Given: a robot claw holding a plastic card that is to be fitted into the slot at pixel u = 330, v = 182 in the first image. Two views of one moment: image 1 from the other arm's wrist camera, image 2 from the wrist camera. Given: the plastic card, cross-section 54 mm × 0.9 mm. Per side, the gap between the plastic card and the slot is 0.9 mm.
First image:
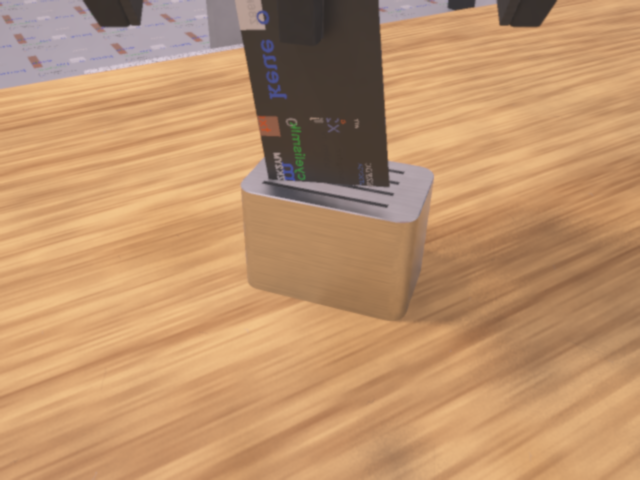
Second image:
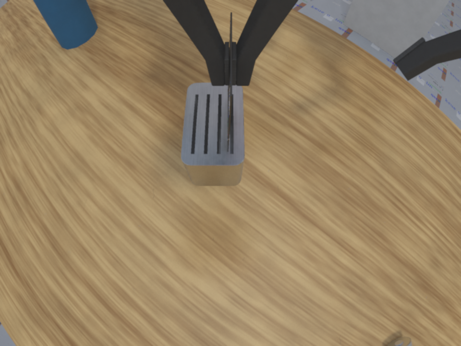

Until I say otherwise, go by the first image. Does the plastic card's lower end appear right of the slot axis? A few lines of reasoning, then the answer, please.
Tip at (327,183), slot at (330,182)
Gap along the axis ≈ 3.7 mm
Pushed straight in, it lands at (326,190)
Its miss has a component of 3.8 px left
Scale that way ≈ 2.33 px/mm
Offset = 3.8 / 2.33 = 1.6 mm
Answer: no
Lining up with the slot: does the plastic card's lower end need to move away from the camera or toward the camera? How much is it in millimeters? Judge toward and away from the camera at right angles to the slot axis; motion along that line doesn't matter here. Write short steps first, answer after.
The first image: tip at (327,183), slot at (330,182)
The second image: tip at (228,119), slot at (219,122)
Let g be the gap along the axis, d the offset away from the first image's camera, and s the offset to the right in the first image
s ≈ -1.6 mm
In the first image it looks -0.2 mm out along the axis: 0.86 g + 0.5 d = -0.2
In the second image it looks 6.9 mm across the axis (right is positive): -0.97 d - 0.24 s = 6.9
Solving: g = 3.7 mm, d = -6.7 mm
Answer: away, 6.7 mm
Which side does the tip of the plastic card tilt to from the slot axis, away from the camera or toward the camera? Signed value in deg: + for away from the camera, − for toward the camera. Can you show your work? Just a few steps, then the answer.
If it were straight, the plastic card would be seen about 60° from end-on
It's seen about 61° from end-on
Its top leans 61 - 60 = 1° away from the camera, so its tip points toward the camera
Answer: -1
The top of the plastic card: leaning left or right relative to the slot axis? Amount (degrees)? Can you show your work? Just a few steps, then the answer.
Tip at (327,183)
50 mm back along its center line: (312,66)
If it were straight, that would be at (330,66)
The difference has a component of 17.7 px left
At about 2.67 px/mm, that's 17.7 / 2.67 = 6.6 mm
Its top leans asin(6.6 / 50) = 8° that way, so its tip points right
Answer: left, 8°
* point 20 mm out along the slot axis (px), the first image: (332,141)
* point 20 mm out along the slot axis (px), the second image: (218,108)
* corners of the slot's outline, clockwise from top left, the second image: (218,94), (221,94), (220,154), (216,154)
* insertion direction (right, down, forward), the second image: [-0.01, 0.33, 0.94]
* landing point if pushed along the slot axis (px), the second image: (228,121)
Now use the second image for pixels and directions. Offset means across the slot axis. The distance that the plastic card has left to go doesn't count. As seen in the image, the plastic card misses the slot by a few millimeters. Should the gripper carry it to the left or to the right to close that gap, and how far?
To the left, 6.9 mm
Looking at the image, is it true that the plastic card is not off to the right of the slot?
No
